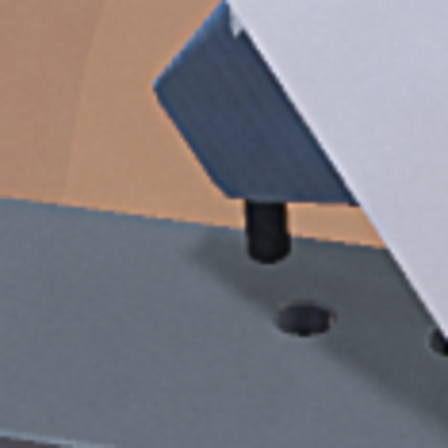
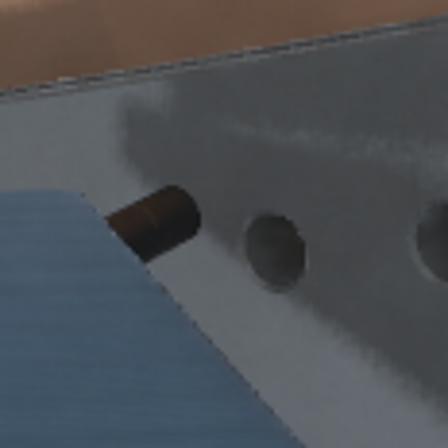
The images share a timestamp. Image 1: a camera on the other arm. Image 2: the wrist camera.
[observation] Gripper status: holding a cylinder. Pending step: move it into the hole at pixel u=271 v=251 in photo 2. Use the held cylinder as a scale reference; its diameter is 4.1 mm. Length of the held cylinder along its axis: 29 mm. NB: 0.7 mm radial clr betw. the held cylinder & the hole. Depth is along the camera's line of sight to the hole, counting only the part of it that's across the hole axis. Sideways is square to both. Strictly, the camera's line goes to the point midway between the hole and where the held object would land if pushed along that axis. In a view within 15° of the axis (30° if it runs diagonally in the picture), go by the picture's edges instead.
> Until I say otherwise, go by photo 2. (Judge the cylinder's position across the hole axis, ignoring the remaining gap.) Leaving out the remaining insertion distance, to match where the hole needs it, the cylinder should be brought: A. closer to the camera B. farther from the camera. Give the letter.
A

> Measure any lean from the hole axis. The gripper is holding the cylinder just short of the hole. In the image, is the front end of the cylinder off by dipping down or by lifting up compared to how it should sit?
up

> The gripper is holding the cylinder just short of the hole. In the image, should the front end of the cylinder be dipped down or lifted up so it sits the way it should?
down

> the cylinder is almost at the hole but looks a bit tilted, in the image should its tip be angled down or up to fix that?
its tip should be angled down.

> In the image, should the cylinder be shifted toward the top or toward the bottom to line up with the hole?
Toward the bottom
